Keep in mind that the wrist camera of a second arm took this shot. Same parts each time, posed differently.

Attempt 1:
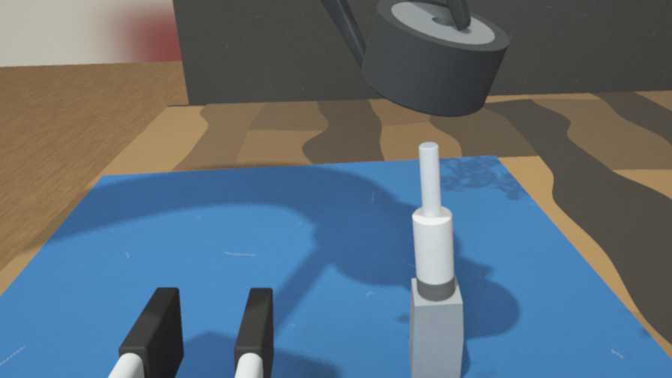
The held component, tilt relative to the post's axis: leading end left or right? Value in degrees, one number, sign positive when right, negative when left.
-20
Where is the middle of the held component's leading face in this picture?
[422, 85]
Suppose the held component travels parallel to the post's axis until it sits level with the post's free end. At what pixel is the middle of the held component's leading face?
[425, 139]
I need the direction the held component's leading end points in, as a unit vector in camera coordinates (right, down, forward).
[-0.20, 0.79, 0.58]

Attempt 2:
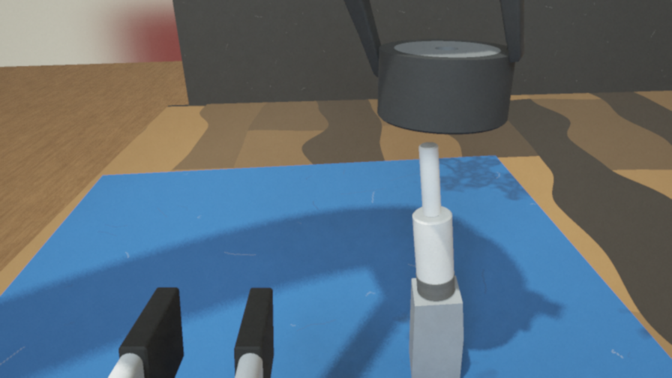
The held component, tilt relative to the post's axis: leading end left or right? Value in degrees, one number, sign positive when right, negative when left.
-7
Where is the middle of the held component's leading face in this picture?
[441, 115]
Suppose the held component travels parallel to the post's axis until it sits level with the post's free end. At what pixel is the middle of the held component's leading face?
[442, 143]
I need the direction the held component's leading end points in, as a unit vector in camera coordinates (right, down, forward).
[0.00, 0.92, 0.40]
